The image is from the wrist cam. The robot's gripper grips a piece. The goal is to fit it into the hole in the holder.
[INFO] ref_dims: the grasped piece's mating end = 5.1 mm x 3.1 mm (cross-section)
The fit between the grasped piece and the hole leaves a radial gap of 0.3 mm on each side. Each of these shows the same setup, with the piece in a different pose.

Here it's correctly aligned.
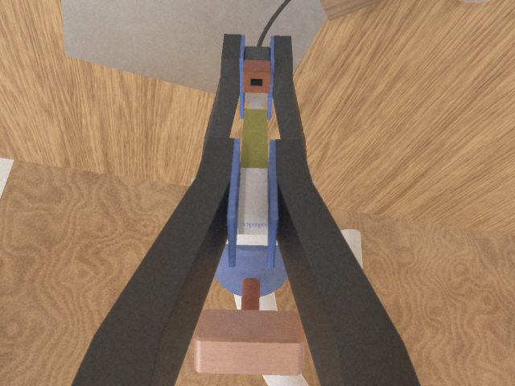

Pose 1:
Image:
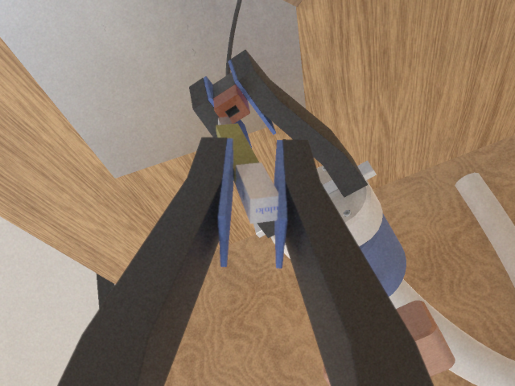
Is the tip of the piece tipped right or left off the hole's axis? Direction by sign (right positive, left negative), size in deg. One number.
-7
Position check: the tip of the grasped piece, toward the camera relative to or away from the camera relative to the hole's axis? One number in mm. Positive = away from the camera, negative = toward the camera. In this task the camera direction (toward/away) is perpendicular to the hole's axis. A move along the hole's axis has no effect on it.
2.1
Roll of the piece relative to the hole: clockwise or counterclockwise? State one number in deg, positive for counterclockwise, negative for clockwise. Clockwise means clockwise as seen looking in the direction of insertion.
-33
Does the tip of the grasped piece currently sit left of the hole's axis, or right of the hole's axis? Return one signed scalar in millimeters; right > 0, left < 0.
-4.8
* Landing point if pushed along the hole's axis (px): (222, 116)
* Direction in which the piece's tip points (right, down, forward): [-0.23, -0.49, 0.84]

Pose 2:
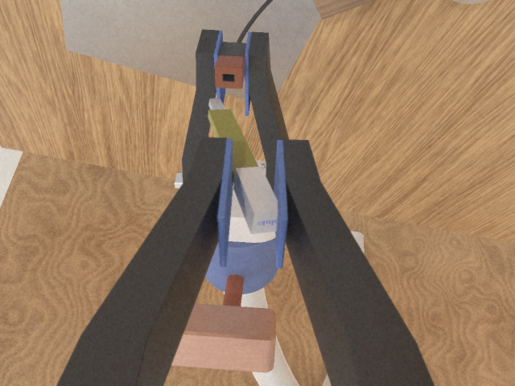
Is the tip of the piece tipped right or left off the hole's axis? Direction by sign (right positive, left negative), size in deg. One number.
-19
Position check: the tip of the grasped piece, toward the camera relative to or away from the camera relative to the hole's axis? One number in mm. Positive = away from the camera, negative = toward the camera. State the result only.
1.7
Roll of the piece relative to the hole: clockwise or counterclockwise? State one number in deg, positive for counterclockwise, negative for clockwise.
-6
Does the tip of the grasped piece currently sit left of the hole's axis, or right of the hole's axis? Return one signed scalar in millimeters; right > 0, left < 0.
-3.9
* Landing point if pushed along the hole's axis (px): (219, 78)
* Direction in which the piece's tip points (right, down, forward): [-0.28, -0.64, 0.72]

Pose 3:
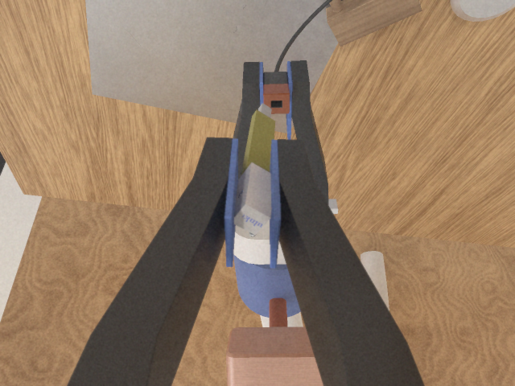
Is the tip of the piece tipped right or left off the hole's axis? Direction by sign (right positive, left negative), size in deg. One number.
3
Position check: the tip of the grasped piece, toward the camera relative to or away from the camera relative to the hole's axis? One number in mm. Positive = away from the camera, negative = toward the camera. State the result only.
-9.7
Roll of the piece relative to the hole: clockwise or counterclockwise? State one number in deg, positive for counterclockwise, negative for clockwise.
-34
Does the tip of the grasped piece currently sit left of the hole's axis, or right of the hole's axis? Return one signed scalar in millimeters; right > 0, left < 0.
-5.5
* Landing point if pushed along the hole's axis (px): (265, 86)
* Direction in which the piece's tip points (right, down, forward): [0.07, -0.60, 0.80]

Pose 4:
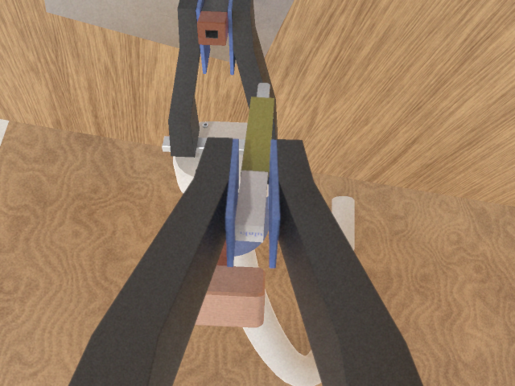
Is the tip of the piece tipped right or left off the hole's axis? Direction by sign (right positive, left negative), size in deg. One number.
1
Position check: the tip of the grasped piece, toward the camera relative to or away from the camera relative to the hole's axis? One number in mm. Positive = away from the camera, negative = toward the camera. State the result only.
4.3
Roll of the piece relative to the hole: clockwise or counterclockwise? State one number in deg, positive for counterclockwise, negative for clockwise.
0
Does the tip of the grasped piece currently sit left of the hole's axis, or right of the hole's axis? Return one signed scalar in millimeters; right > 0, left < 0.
27.1
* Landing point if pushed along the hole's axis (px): (265, 52)
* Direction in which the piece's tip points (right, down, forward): [0.07, -0.76, 0.65]

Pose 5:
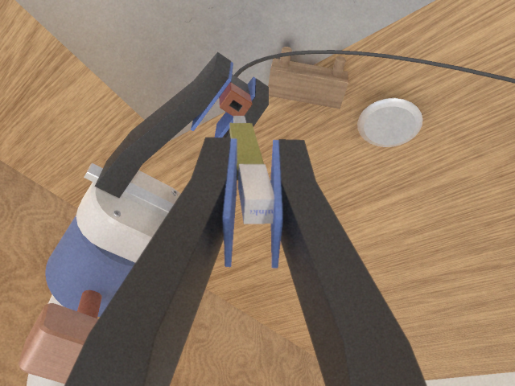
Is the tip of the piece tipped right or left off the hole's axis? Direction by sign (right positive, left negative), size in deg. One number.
-2
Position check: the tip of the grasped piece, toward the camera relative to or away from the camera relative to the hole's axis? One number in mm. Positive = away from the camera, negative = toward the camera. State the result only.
-3.1
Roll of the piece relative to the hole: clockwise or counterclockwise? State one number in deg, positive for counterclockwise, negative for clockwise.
32
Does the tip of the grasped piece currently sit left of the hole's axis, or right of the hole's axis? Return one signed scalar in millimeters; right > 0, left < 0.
0.5
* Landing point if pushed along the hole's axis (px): (236, 100)
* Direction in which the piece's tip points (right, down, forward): [-0.12, -0.51, 0.85]
